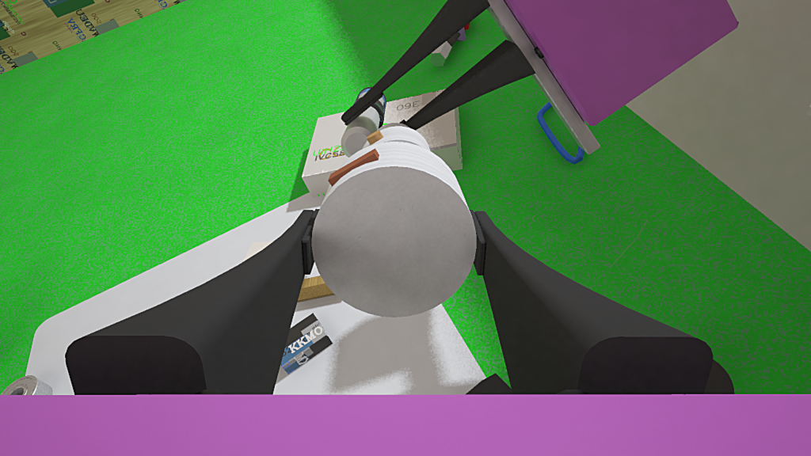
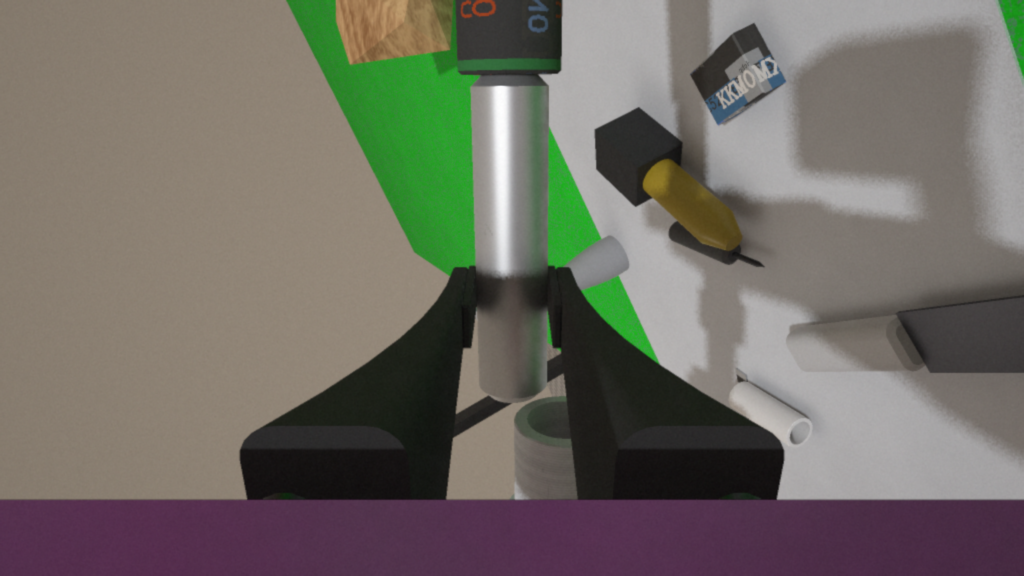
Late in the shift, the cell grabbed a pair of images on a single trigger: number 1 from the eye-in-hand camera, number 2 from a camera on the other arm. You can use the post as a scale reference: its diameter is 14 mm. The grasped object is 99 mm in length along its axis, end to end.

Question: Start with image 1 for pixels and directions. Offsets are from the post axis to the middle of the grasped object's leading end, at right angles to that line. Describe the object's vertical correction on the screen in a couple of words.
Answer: Move it up

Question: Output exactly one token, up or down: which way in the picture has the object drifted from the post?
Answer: down

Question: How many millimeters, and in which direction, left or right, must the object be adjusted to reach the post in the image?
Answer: 14.9 mm, left

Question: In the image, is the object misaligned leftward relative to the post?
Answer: No

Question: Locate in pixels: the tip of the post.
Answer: (357, 145)

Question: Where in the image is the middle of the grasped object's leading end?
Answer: (395, 146)

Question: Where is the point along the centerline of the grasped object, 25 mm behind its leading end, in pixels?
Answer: (394, 162)

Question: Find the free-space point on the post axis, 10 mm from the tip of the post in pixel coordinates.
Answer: (355, 150)

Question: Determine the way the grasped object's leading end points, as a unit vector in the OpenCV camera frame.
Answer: [-0.02, -0.37, 0.93]

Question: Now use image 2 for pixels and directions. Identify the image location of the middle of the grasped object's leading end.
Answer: (564, 419)

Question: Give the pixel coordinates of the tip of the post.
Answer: (513, 391)

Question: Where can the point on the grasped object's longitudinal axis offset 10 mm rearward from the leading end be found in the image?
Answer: (563, 464)

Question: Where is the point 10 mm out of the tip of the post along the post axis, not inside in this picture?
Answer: (513, 434)

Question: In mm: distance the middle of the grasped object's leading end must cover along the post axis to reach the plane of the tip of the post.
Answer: 0.1 mm

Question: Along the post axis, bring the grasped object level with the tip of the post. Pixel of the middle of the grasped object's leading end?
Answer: (564, 418)

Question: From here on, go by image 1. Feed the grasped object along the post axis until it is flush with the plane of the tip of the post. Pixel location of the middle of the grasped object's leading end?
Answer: (395, 146)
